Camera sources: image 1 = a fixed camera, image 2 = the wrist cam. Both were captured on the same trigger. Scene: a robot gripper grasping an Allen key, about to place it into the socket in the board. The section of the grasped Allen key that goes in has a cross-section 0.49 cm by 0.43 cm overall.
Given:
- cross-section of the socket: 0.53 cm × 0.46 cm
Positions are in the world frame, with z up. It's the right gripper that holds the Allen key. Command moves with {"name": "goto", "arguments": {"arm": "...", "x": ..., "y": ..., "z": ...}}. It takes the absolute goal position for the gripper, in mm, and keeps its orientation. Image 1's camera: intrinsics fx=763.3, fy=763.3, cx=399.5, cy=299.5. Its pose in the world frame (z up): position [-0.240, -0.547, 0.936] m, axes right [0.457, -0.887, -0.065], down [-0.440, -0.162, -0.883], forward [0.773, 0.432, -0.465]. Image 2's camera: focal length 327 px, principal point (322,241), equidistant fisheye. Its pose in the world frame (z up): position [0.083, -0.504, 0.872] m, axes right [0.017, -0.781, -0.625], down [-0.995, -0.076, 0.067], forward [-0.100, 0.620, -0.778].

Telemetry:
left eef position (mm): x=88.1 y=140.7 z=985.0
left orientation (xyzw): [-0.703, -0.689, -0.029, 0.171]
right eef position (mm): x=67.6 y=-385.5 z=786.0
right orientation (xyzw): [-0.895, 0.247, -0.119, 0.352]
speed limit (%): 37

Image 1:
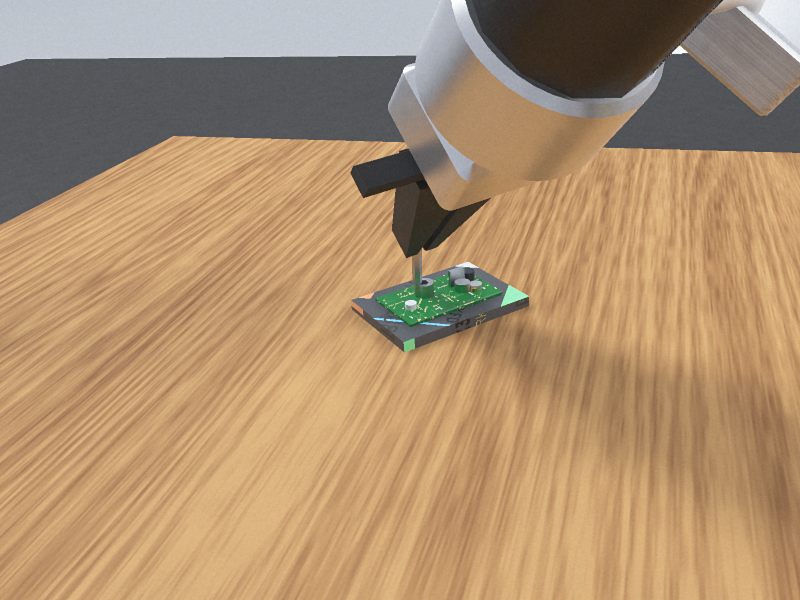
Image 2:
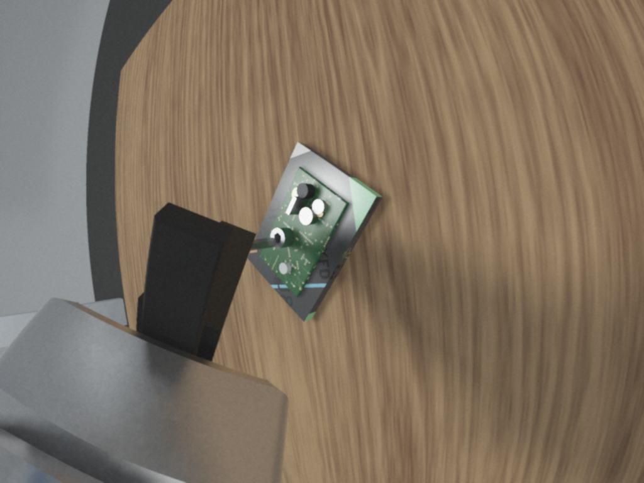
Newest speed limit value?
37%
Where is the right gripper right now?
x=67.6 y=-385.5 z=786.0
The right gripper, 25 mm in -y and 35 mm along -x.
{"name": "goto", "arguments": {"arm": "right", "x": 32.6, "y": -410.5, "z": 786.0}}
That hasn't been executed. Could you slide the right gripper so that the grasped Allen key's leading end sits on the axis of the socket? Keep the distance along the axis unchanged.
{"name": "goto", "arguments": {"arm": "right", "x": 69.7, "y": -388.2, "z": 786.0}}
